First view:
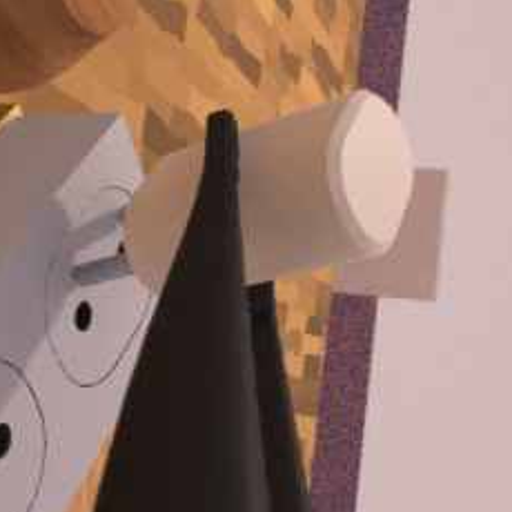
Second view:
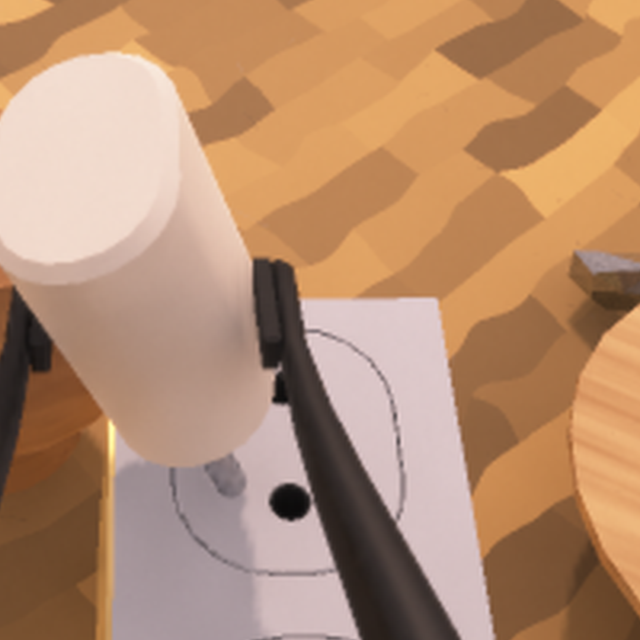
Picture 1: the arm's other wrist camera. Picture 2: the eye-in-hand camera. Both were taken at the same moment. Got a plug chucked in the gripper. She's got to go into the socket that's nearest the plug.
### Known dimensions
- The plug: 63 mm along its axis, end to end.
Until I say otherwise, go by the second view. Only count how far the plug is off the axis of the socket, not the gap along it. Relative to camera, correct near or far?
Near
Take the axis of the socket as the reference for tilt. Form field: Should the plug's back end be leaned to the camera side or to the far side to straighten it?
The back end should be leaned 4.3° to the far side.
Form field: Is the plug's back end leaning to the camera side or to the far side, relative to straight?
The back end leans 4.3° to the camera side.
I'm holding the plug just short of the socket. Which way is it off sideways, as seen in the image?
Left.
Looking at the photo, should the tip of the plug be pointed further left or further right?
It should be pointed further left.
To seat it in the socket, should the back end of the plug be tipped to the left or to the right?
right
